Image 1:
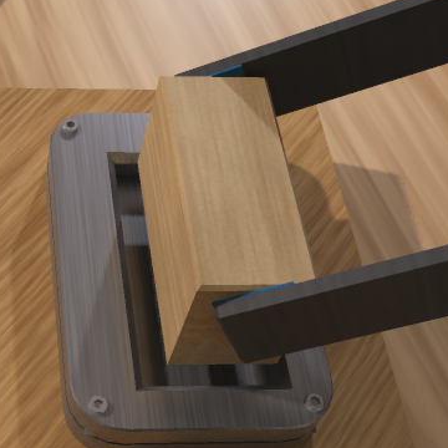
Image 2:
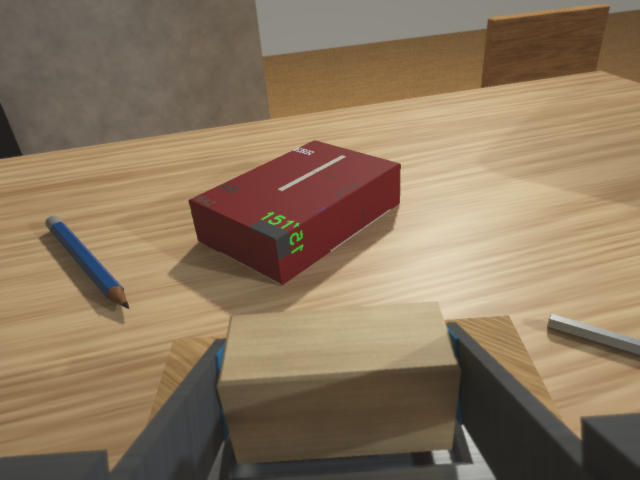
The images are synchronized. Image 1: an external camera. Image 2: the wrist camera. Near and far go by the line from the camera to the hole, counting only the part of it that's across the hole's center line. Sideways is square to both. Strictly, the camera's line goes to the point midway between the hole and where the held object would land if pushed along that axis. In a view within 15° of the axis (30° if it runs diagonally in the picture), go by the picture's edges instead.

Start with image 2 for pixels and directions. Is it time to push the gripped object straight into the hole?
Yes. It's lined up and straight, so push it straight in.
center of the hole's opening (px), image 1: [192, 261]
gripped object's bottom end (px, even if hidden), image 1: [201, 258]
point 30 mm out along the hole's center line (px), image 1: [223, 180]
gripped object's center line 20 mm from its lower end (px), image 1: [222, 205]
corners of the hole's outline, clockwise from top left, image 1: [115, 158], [233, 159], [281, 380], [144, 382]
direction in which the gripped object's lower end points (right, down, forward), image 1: [-0.06, 0.56, 0.83]
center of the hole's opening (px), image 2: [341, 417]
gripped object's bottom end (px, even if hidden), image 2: [341, 419]
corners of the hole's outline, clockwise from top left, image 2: [239, 383], [437, 369], [463, 457], [226, 473]
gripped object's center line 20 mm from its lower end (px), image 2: [338, 369]
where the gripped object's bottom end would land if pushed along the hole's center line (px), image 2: [342, 423]
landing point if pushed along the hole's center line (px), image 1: [200, 261]

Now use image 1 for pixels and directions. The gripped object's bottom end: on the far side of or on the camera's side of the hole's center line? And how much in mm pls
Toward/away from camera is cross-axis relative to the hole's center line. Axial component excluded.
0.8 mm to the far side

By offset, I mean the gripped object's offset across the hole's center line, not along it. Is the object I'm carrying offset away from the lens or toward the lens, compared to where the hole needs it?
It's offset away from the lens.
